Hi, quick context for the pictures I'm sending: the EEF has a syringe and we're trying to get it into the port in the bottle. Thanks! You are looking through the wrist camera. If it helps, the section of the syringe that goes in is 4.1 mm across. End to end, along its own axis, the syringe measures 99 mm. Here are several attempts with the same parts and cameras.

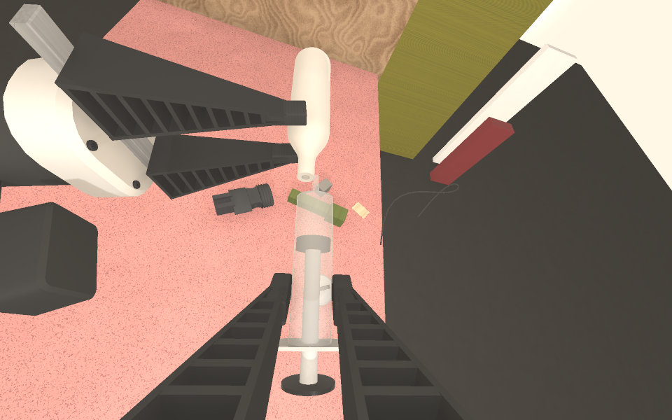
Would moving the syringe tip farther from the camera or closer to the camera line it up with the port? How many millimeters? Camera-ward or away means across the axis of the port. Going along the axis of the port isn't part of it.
3.3 mm farther

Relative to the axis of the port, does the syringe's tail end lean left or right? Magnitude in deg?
1° right

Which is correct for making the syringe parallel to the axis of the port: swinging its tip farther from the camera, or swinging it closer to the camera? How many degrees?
7° farther

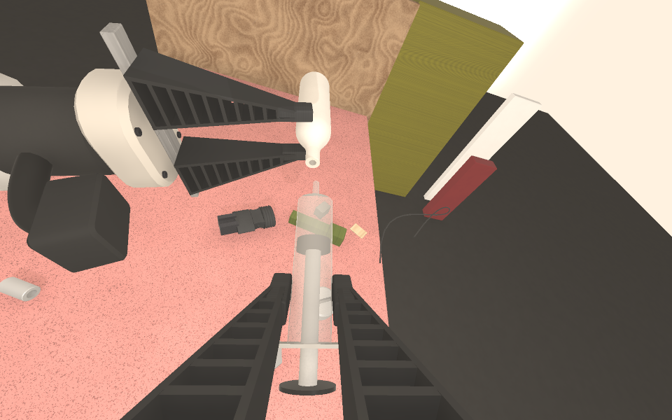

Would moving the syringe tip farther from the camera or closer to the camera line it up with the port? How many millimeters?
7.4 mm farther

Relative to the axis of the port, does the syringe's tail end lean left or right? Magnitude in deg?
1° left

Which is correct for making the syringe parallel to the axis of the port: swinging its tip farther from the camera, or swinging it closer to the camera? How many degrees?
10° farther

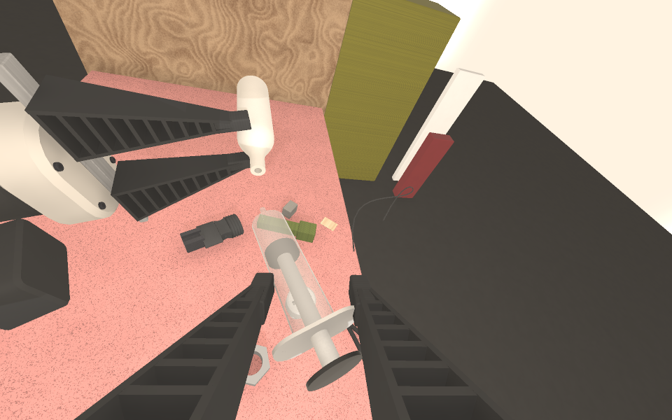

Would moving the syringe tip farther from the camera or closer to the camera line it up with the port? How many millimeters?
8.0 mm closer

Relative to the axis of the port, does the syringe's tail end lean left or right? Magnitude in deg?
13° right

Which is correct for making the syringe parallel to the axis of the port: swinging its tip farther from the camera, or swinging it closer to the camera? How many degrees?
13° closer

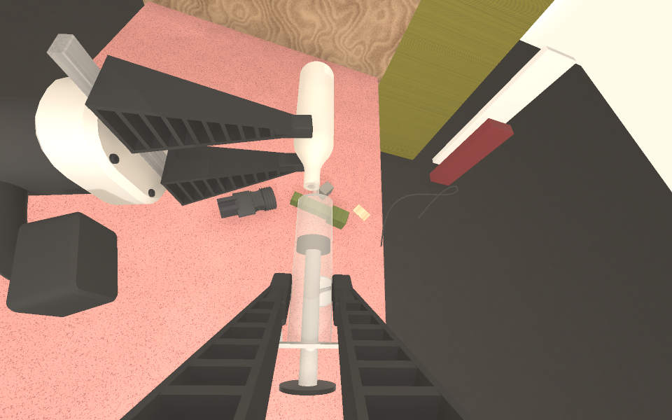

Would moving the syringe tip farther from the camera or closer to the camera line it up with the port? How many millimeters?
5.5 mm farther

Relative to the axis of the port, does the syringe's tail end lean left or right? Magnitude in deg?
0°

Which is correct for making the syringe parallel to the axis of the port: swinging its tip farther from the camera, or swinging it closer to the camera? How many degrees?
0°

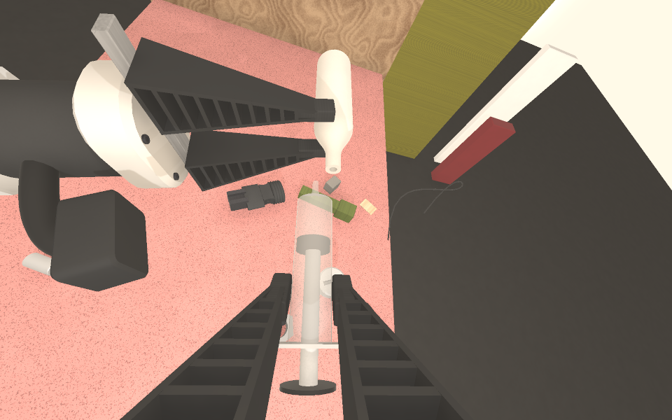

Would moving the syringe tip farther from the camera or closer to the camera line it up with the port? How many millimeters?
3.6 mm farther

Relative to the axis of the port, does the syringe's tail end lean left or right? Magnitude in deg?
0°

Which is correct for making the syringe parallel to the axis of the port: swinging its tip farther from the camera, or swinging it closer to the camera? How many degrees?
0°

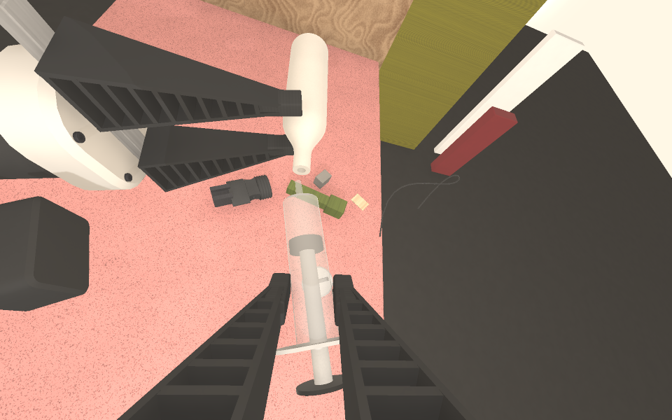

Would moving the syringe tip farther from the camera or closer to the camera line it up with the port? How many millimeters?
7.6 mm closer

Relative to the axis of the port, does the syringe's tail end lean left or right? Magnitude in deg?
10° right

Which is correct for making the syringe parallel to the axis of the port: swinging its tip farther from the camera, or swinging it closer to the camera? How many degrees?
2° closer
